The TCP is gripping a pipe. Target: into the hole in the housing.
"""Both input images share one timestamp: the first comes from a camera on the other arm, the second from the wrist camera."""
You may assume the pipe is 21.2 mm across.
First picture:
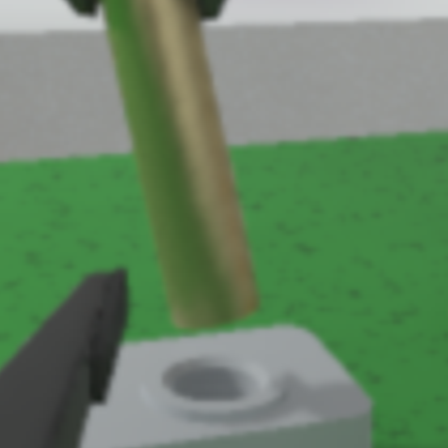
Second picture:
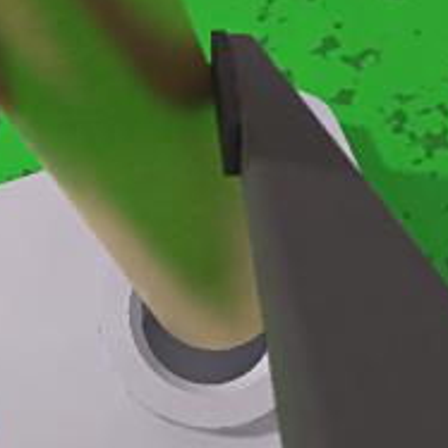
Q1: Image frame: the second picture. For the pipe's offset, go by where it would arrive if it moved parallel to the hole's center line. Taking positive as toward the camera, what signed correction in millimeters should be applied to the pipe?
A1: +0.9 mm

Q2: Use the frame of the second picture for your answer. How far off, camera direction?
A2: 0.9 mm too far from the camera.

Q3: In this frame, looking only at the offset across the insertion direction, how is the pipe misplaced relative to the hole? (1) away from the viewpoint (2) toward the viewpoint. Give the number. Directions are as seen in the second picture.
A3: 1

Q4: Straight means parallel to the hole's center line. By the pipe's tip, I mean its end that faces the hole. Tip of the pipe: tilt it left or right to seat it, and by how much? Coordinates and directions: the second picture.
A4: Left by 12°

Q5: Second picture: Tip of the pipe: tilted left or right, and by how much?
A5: Right by 12°

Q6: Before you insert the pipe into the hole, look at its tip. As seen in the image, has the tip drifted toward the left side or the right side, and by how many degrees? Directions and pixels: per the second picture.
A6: The right side, 12 degrees
